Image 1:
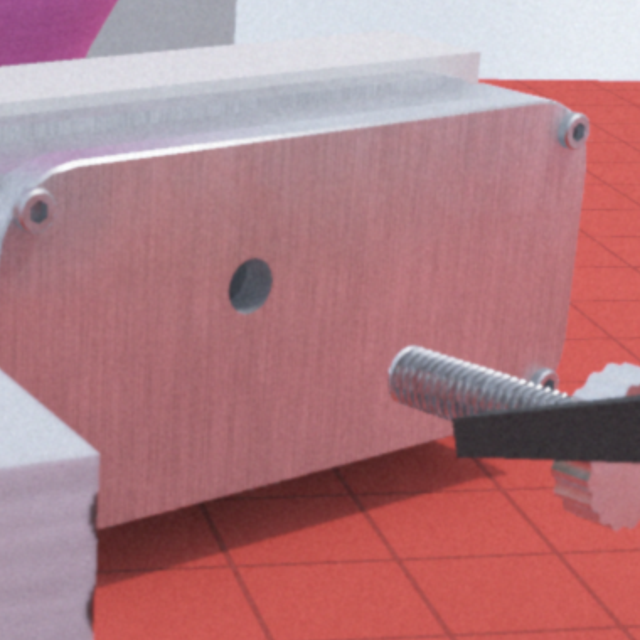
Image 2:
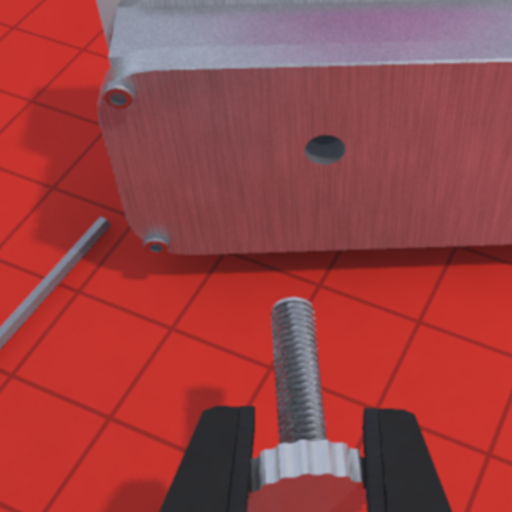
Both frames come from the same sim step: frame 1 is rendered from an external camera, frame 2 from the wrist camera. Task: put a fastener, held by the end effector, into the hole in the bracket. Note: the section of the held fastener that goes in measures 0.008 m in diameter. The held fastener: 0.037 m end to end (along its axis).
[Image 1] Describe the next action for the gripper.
Swing the fastener's tail end 3 degrees toward the bottom of the picture, pivoting on its leading end. Shift the fastener 3.3 mm toward the top of the picture and 6.8 mm away from the viewer. Then slide it straight in.
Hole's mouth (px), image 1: [250, 286]
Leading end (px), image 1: [406, 374]
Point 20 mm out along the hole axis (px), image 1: [342, 322]
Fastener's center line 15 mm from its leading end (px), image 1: [494, 404]
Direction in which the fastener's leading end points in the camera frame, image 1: [-0.66, -0.28, 0.70]
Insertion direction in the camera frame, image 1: [-0.62, -0.32, 0.72]
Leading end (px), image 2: [292, 309]
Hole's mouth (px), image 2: [325, 150]
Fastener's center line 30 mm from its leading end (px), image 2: [304, 459]
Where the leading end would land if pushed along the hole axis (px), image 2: [288, 151]
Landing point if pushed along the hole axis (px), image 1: [210, 294]

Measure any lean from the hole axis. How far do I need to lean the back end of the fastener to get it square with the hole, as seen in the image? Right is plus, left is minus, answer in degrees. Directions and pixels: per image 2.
-3°

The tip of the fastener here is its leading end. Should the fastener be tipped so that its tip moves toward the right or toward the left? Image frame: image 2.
Its tip should move toward the right.
